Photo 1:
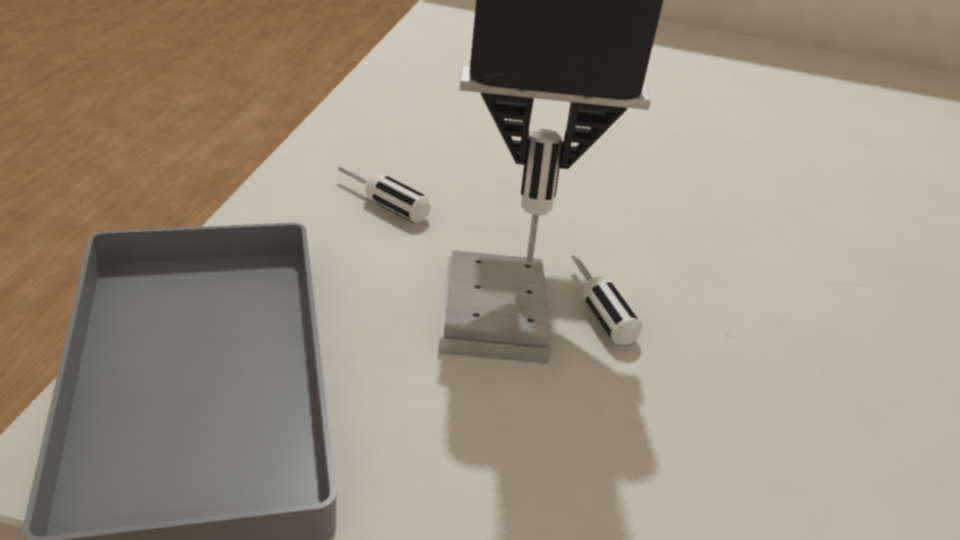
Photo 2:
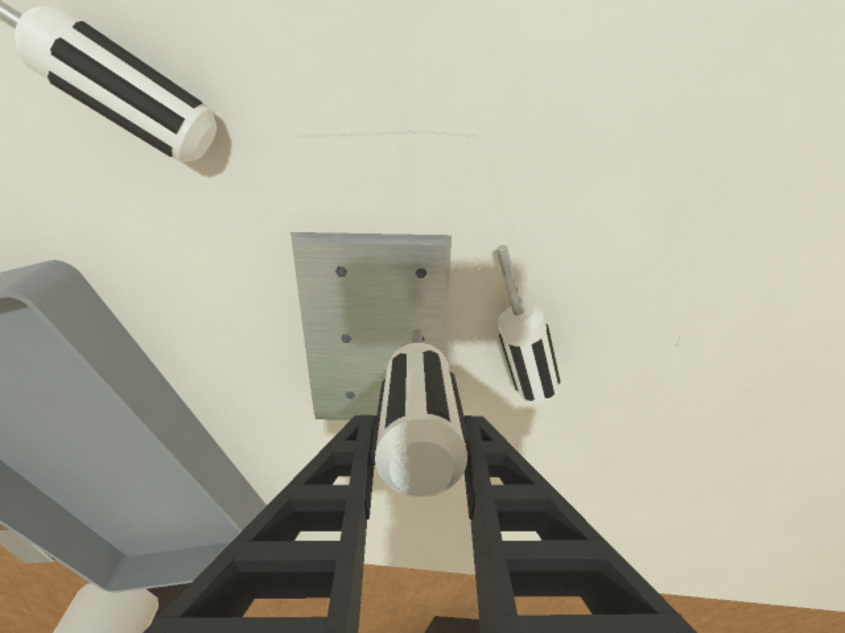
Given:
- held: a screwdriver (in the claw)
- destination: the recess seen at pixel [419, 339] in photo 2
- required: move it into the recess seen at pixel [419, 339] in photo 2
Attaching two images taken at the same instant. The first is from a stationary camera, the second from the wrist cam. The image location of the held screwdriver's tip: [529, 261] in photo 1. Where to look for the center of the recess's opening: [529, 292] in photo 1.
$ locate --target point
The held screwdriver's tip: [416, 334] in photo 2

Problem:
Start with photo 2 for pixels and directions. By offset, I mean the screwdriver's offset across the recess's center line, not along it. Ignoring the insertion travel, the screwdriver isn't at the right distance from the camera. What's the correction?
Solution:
Move it farther from the camera.
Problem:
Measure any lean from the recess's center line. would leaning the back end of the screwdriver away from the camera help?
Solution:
yes
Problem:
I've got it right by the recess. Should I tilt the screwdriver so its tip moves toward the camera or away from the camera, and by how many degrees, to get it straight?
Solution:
Tip toward the camera, 11°
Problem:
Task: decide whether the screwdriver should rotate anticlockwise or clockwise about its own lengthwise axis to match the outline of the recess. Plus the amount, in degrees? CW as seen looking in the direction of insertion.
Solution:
Can't tell exactly from this view: somewhere between 21 deg clockwise and 16 deg anticlockwise. A closer look or another angle would help.
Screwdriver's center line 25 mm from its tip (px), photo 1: [534, 220]
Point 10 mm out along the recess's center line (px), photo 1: [531, 277]
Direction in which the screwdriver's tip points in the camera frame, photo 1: [-0.10, 0.94, 0.34]
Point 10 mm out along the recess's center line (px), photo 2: [419, 352]
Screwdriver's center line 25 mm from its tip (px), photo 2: [417, 360]
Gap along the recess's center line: 14.3 mm
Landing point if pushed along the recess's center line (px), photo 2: [416, 316]
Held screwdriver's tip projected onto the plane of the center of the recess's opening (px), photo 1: [526, 282]
